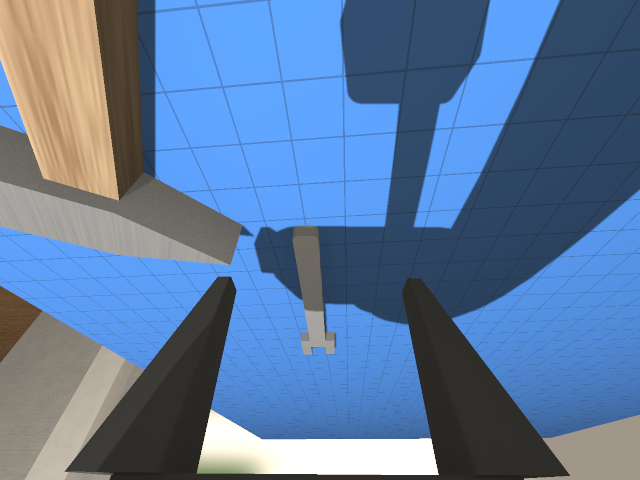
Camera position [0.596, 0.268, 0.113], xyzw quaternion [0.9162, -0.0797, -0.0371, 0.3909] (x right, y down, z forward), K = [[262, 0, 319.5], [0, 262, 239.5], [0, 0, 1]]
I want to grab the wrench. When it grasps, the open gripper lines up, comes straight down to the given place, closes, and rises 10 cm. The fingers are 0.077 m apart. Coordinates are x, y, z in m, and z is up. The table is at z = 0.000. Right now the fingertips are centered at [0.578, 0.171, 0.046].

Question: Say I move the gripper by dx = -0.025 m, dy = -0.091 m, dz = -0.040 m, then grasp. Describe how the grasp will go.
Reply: It's held firmly, and lifts cleanly.
